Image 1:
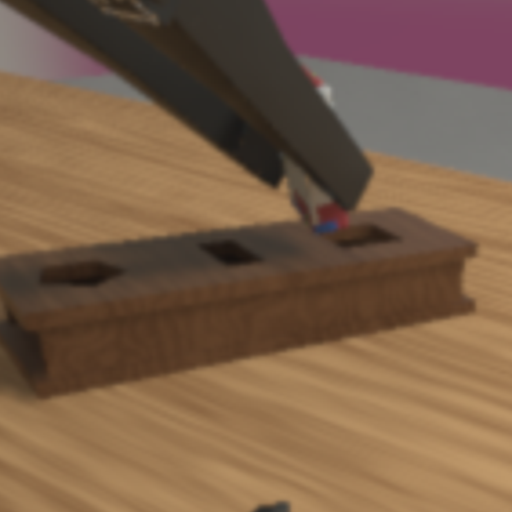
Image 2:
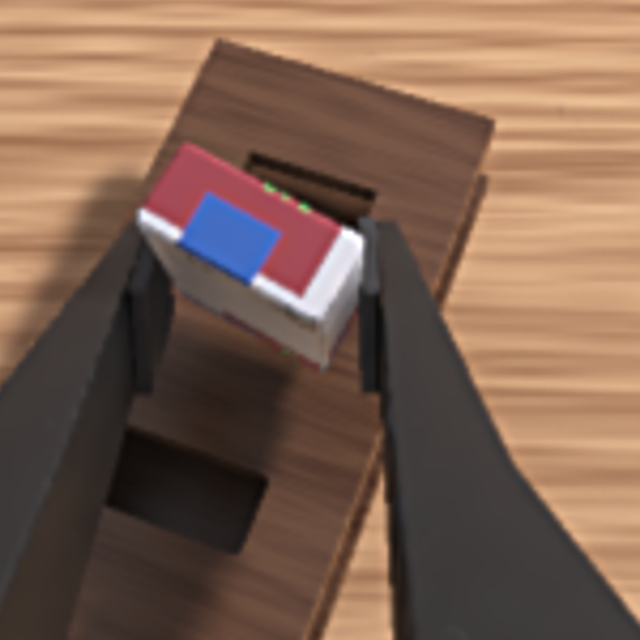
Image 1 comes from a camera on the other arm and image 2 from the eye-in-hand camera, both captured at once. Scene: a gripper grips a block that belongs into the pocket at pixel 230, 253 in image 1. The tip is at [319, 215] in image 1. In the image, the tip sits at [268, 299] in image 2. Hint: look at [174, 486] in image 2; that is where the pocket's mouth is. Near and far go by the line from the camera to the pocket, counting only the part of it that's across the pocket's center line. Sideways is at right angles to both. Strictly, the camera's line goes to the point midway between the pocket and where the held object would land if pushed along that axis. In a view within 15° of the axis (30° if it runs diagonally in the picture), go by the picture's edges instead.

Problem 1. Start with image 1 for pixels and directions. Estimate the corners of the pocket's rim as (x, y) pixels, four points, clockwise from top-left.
[194, 244], [232, 239], [266, 262], [227, 267]

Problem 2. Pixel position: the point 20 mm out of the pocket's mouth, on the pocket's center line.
[224, 179]

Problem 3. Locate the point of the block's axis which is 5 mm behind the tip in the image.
[316, 199]

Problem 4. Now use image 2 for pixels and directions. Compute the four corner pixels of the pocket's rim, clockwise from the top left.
[113, 418], [272, 476], [239, 558], [76, 495]

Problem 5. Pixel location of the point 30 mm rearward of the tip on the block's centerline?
[254, 248]

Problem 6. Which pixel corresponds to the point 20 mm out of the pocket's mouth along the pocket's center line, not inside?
[146, 439]

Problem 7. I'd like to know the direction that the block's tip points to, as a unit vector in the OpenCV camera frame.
[0.00, 0.29, 0.96]

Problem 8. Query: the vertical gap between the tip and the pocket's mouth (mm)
8.4 mm

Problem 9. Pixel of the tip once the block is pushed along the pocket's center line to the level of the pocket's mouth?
[274, 323]

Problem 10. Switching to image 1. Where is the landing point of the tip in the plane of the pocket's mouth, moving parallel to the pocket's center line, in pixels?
[320, 244]

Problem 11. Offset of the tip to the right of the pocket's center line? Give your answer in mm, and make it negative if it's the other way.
24.9

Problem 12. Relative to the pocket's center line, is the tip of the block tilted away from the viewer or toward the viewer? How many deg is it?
Away, 10.7°

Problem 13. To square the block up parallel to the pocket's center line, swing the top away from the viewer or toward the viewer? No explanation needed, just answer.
Away

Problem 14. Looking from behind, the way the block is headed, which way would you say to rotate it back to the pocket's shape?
Counterclockwise.

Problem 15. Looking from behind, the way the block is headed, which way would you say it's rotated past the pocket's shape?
Clockwise.

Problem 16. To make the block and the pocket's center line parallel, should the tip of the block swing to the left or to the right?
Left

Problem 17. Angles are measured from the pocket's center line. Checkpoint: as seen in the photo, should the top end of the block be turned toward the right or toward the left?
right

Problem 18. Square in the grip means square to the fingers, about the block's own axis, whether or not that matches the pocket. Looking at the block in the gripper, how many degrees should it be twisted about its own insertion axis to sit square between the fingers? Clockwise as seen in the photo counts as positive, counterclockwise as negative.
-29.7°

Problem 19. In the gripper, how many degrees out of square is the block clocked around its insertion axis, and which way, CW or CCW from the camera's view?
29.7° CW

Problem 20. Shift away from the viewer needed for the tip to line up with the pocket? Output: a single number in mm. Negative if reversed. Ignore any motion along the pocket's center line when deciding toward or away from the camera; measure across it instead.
-6.9

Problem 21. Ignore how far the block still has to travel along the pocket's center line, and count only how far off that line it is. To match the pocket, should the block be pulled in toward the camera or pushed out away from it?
Pulled in

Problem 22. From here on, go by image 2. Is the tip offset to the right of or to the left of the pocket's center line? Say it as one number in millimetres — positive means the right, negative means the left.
20.2

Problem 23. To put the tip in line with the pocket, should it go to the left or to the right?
Left
